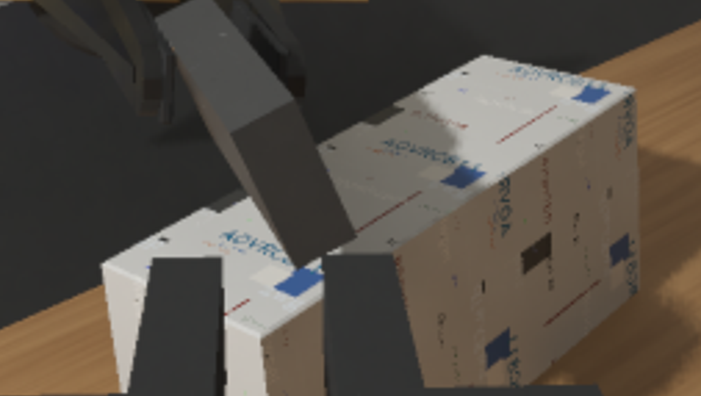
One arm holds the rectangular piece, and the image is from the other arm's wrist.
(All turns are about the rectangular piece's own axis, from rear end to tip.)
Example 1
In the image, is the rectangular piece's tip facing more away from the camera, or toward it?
toward

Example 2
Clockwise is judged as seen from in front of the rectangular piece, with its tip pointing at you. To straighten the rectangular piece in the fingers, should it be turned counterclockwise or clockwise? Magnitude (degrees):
clockwise, 28°
